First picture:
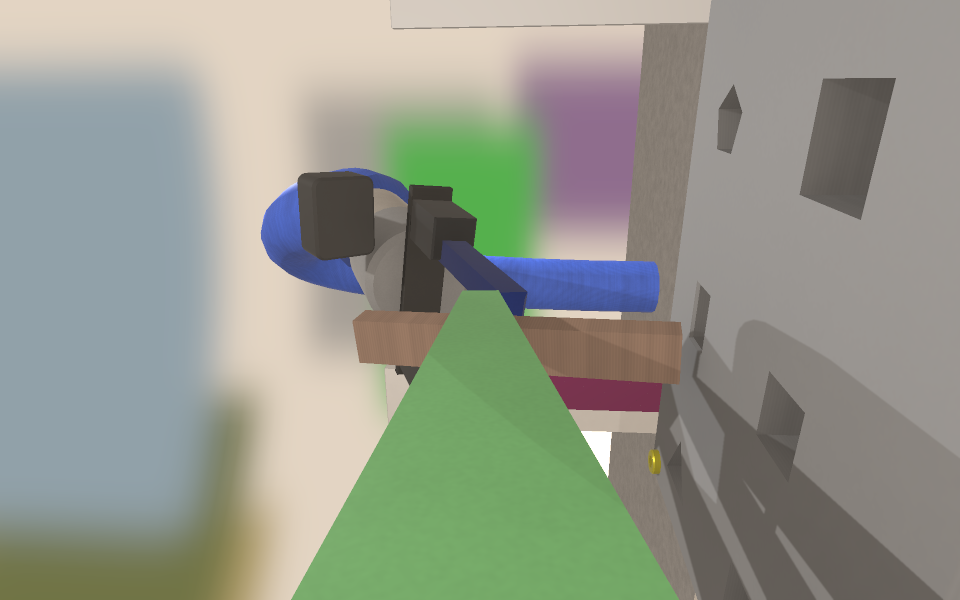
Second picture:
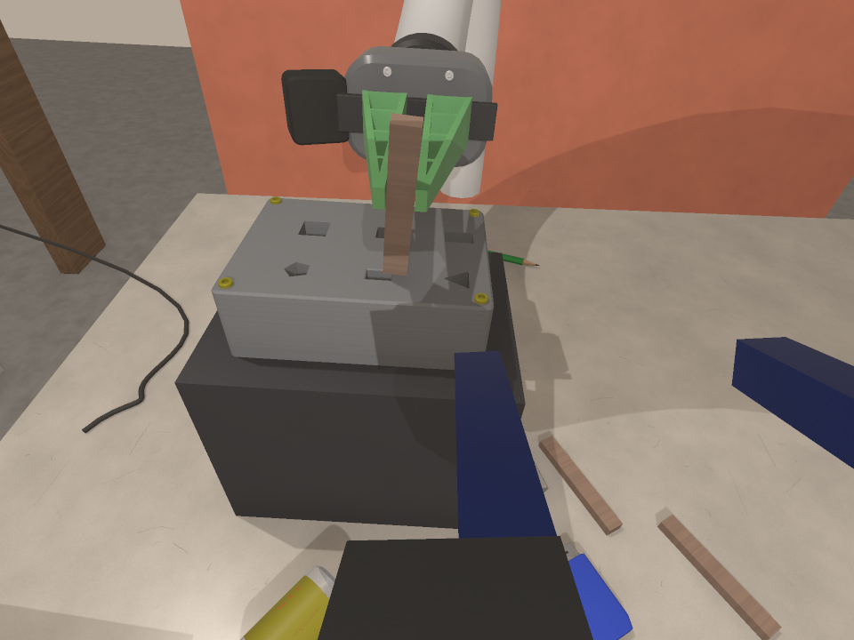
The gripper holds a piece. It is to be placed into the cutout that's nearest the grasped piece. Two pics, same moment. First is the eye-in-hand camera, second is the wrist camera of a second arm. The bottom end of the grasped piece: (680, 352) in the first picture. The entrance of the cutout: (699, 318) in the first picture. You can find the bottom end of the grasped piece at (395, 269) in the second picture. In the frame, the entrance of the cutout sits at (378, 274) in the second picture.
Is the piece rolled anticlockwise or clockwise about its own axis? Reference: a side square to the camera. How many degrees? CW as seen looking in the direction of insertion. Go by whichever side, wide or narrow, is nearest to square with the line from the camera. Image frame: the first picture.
26 degrees clockwise
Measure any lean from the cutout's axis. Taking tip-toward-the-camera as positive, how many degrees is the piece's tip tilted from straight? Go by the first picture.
12 degrees
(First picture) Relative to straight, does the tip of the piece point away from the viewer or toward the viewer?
toward
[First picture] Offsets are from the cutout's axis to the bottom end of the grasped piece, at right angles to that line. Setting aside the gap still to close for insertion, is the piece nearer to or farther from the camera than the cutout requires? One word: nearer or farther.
farther
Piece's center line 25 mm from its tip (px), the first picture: (555, 346)
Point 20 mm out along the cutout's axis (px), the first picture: (595, 316)
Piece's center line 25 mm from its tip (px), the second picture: (398, 226)
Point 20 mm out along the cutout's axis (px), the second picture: (377, 235)
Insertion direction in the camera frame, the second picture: [-0.05, 0.75, 0.66]
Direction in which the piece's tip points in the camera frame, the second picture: [-0.11, 0.60, 0.79]
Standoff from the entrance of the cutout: 3 mm
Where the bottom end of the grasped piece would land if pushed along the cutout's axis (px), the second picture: (395, 274)
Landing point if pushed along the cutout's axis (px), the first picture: (695, 353)
